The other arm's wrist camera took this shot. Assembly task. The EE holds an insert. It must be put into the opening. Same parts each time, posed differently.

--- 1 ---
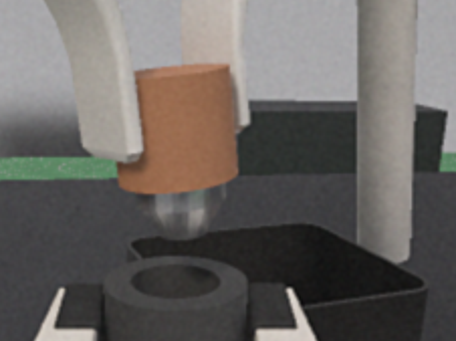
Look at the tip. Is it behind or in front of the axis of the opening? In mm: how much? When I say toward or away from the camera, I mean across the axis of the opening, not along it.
in front, 3 mm
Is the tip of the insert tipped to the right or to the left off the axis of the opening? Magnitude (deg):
right, 6°
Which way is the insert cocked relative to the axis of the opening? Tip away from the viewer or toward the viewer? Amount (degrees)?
away, 1°
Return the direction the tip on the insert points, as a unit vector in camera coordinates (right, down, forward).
[0.10, 0.95, 0.31]
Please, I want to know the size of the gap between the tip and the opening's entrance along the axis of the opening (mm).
12 mm

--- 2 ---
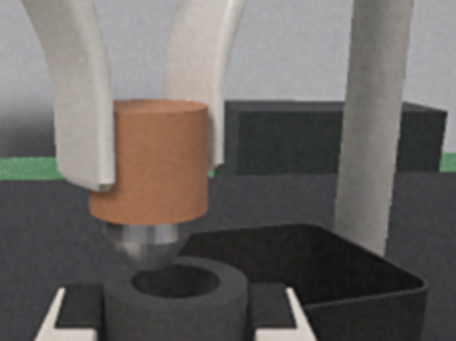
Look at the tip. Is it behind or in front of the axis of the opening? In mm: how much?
in front, 2 mm
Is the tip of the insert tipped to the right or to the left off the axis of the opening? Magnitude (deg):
0°
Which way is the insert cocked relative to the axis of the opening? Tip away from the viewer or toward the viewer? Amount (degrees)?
0°
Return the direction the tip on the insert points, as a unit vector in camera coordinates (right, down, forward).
[0.00, 0.96, 0.29]
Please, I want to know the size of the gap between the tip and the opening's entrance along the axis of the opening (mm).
5 mm

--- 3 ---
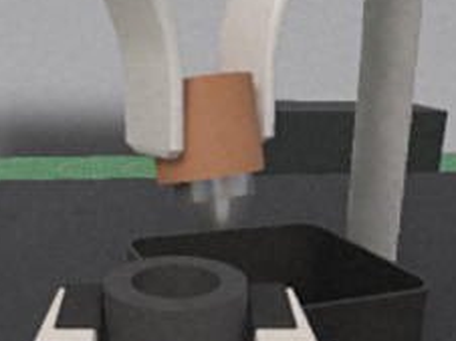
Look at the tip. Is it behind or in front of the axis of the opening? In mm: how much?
behind, 9 mm
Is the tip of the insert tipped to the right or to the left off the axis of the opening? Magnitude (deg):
right, 8°
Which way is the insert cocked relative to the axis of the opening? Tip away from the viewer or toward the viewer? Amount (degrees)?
toward, 10°
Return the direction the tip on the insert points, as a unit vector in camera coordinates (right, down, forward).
[0.14, 0.98, 0.12]
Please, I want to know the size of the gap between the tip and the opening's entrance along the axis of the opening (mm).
9 mm

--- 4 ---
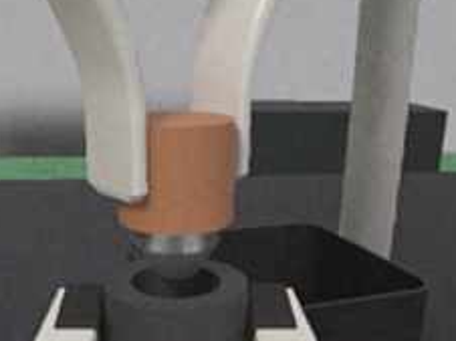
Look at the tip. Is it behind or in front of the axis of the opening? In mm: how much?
0 mm
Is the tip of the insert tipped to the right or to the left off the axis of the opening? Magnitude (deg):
0°
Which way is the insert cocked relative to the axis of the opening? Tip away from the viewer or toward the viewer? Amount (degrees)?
0°
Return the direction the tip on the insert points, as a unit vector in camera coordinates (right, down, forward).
[0.00, 0.96, 0.29]
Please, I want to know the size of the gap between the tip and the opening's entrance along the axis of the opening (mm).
2 mm

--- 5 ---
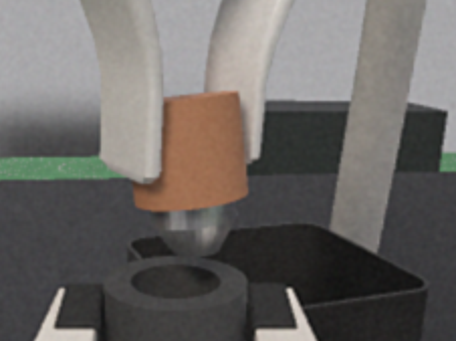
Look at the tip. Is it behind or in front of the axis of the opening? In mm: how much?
behind, 1 mm
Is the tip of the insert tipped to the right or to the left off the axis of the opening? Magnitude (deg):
right, 6°
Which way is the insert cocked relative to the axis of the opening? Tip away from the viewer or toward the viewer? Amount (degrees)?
toward, 3°
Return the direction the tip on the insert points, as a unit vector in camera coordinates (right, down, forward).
[0.11, 0.97, 0.23]
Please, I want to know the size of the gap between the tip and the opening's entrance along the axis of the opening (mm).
6 mm

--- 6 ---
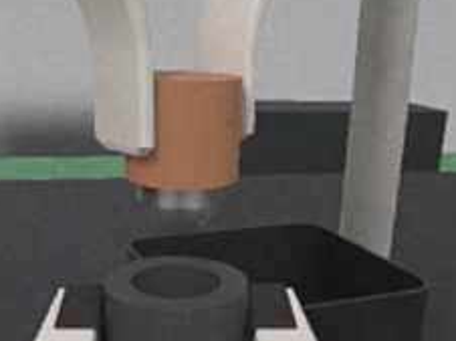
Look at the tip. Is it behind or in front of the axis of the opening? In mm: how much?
behind, 4 mm
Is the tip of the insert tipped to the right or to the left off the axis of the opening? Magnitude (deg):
left, 1°
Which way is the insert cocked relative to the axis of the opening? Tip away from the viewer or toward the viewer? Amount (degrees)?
away, 1°
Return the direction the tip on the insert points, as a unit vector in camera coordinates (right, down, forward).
[-0.02, 0.95, 0.31]
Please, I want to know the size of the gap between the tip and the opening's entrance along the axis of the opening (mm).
11 mm

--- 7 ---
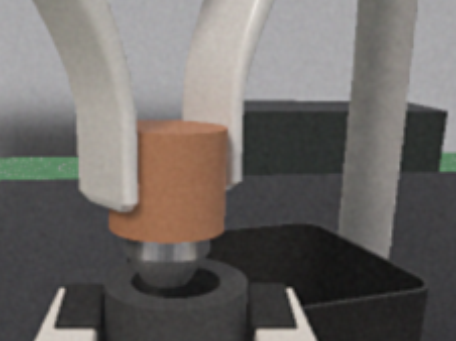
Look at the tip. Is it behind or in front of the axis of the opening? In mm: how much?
in front, 1 mm
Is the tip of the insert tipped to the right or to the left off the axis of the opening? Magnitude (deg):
left, 1°
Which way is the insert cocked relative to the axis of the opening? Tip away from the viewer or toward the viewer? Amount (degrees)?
toward, 2°
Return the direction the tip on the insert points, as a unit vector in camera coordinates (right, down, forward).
[-0.02, 0.96, 0.26]
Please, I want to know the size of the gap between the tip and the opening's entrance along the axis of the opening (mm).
1 mm

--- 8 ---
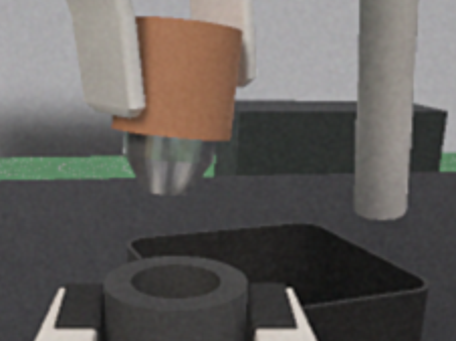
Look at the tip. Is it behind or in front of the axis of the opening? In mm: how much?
in front, 2 mm
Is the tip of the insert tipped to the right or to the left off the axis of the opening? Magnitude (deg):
left, 6°
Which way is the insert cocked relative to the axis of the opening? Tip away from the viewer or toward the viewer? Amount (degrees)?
toward, 5°
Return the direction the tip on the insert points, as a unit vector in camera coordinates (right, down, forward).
[-0.10, 0.98, 0.20]
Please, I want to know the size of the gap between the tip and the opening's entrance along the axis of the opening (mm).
20 mm
